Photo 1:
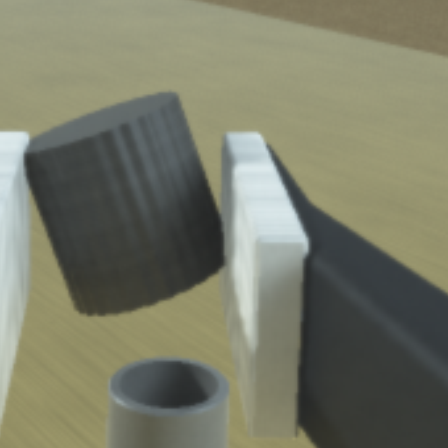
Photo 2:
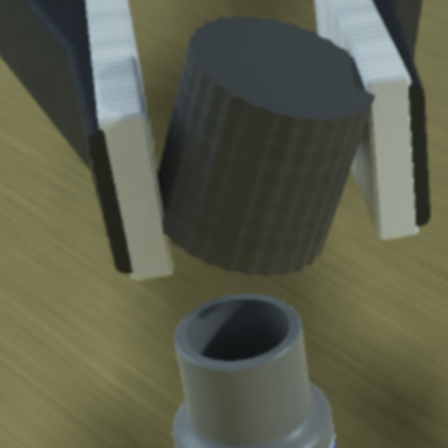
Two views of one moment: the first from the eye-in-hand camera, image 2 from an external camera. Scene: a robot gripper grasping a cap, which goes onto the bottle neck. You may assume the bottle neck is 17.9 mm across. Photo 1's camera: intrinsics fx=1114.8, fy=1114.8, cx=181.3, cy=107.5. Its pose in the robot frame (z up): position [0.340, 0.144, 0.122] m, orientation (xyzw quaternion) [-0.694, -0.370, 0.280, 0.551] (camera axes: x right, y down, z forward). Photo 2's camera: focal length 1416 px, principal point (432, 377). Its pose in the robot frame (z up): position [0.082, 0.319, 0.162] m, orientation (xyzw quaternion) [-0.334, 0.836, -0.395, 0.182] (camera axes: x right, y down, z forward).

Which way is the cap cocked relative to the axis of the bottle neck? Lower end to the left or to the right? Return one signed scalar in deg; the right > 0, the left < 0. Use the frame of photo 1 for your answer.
+20

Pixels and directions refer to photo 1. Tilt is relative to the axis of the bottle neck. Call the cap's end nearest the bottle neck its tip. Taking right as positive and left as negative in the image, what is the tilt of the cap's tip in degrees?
20°

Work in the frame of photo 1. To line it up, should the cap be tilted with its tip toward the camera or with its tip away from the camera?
Tilt it 5° with its tip away from the camera.

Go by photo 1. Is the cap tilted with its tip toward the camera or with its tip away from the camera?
It's tilted 5° with its tip toward the camera.

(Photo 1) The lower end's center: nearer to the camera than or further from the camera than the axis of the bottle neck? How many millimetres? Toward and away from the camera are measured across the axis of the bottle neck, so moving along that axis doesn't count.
Nearer, 1.1 mm

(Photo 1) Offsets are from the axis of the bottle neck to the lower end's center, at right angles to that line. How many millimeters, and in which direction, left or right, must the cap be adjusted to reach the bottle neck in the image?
2.4 mm, right
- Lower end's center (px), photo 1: (153, 278)
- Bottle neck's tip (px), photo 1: (168, 383)
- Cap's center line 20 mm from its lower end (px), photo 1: (106, 147)
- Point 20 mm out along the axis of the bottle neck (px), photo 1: (171, 254)
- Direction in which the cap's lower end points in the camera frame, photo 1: [0.33, 0.93, 0.14]
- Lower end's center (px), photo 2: (239, 220)
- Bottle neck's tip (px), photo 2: (237, 329)
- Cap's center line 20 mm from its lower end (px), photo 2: (276, 92)
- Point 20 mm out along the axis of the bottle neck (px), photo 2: (218, 207)
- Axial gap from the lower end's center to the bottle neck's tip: 16.9 mm
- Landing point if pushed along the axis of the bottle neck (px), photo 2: (254, 322)
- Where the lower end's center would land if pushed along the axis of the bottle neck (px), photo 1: (152, 386)

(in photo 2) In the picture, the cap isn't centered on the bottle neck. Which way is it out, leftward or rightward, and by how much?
Rightward, 2.4 mm

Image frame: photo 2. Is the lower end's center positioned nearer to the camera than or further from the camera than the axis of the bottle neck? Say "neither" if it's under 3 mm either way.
neither

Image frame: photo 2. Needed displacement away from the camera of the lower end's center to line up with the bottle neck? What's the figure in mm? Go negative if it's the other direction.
-1.1
